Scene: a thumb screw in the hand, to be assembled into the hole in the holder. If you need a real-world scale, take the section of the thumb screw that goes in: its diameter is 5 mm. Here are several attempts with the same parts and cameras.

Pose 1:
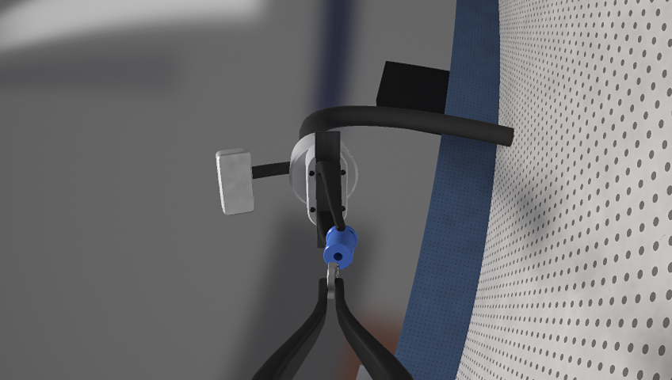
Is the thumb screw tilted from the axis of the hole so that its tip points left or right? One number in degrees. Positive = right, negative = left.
0
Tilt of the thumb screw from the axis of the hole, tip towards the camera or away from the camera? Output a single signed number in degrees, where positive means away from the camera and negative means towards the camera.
21
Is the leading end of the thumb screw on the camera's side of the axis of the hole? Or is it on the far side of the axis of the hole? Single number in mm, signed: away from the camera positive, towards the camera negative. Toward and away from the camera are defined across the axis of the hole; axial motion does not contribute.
1.4
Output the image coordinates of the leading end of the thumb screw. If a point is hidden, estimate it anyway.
(334, 266)
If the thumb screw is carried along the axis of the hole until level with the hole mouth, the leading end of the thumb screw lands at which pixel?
(336, 258)
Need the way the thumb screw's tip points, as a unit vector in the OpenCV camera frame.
[0.04, 0.04, 1.00]
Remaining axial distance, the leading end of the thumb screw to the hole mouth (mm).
9.2 mm

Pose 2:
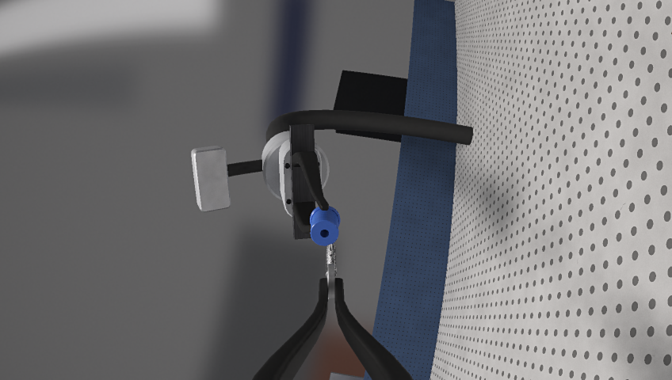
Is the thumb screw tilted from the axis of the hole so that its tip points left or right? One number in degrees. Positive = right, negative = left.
0
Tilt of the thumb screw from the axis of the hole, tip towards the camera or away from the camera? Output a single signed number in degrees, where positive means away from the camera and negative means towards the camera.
-1
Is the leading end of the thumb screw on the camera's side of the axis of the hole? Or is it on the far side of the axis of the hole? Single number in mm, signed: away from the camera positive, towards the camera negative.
-1.0
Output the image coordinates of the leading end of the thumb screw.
(330, 247)
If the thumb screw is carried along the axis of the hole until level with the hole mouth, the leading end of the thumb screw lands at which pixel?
(330, 232)
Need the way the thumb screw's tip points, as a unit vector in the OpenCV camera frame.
[-0.02, -0.30, 0.95]
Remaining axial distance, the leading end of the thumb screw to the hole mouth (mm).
21.6 mm

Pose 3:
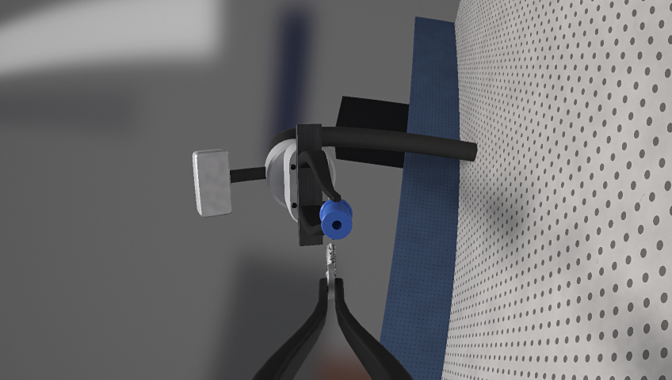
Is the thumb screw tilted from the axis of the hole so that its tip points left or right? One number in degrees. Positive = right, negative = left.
0
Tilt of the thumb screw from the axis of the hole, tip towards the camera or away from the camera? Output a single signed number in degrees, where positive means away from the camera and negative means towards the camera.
-7
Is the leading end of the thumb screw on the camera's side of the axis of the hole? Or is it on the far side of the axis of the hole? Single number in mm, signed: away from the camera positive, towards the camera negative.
10.2
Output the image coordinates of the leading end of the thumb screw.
(330, 246)
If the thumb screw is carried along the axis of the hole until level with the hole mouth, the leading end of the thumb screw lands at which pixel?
(330, 243)
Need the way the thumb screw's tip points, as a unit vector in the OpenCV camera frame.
[-0.02, -0.32, 0.95]
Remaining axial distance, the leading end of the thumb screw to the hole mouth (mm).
5.9 mm

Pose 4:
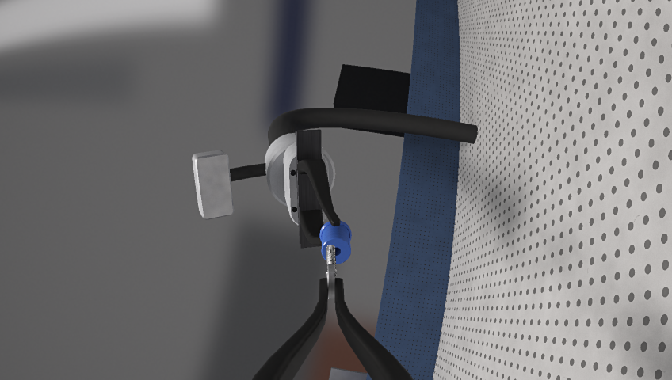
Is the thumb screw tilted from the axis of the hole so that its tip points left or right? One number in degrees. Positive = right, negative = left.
0
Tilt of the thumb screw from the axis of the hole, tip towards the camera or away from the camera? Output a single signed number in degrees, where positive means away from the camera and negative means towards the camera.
0
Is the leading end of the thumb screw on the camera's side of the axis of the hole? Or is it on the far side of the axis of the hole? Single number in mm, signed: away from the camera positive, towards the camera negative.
-6.5
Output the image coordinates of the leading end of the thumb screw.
(330, 248)
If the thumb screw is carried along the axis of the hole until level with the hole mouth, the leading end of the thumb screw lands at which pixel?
(330, 241)
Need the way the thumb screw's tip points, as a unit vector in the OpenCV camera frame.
[-0.02, -0.29, 0.96]
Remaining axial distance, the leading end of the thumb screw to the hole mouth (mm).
8.8 mm

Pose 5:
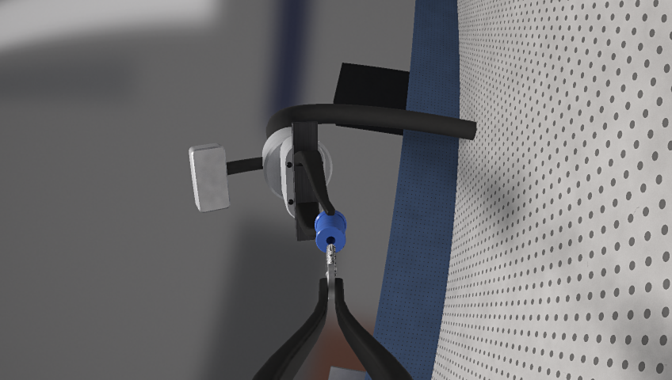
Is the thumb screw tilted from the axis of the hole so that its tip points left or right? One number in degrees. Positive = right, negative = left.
0
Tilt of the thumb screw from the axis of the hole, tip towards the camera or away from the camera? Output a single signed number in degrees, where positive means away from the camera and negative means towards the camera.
0
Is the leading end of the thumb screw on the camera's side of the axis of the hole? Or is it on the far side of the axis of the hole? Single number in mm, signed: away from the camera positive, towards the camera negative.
0.0
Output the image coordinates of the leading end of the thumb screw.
(330, 247)
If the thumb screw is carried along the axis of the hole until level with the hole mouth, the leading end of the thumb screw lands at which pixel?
(330, 240)
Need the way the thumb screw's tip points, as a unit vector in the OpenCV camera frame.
[-0.02, -0.30, 0.95]
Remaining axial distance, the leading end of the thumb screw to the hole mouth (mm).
9.0 mm

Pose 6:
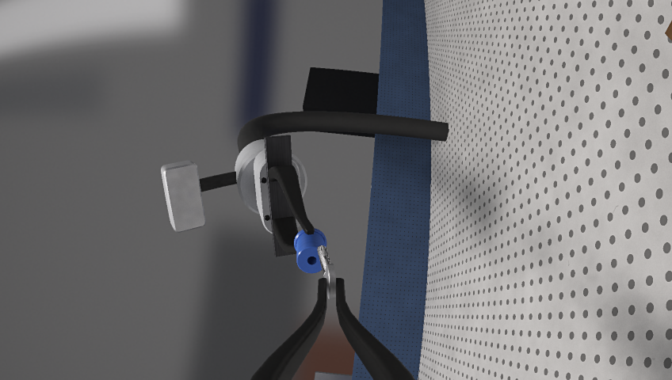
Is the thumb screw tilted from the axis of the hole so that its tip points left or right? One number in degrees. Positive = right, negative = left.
-3
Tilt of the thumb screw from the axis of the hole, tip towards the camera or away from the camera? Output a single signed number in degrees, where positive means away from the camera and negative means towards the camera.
0
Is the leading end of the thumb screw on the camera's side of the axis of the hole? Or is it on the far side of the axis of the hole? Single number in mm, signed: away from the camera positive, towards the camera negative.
-7.5
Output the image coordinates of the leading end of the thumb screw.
(321, 249)
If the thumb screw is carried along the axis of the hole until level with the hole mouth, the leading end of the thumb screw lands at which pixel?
(321, 247)
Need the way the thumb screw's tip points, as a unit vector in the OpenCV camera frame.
[-0.16, -0.28, 0.95]
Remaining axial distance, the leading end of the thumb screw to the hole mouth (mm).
2.1 mm

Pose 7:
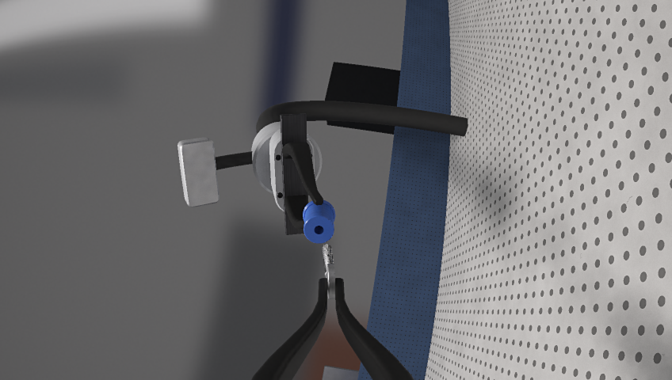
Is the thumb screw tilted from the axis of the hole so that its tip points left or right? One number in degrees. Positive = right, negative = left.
-2
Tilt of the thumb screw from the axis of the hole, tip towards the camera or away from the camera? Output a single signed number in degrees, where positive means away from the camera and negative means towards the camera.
0
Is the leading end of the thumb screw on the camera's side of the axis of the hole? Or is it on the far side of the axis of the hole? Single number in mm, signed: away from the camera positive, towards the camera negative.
6.9
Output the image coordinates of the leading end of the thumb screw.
(326, 247)
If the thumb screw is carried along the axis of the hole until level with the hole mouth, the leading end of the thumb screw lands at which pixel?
(326, 241)
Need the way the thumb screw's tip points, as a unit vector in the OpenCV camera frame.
[-0.08, -0.30, 0.95]
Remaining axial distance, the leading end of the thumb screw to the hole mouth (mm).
8.4 mm

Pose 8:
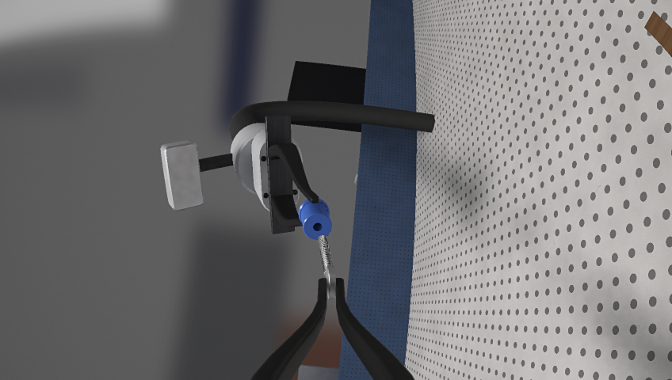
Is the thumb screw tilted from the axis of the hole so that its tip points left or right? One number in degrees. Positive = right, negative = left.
3
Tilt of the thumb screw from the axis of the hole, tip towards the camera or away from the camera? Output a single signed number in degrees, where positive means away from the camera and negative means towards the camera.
-10
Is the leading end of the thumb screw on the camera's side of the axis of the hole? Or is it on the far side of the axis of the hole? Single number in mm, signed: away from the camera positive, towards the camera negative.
-1.5
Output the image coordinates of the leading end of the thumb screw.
(322, 238)
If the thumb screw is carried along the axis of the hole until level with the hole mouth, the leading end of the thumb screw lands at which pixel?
(318, 224)
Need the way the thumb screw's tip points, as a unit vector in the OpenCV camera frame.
[-0.14, -0.47, 0.87]
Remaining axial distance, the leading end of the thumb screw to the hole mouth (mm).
19.0 mm
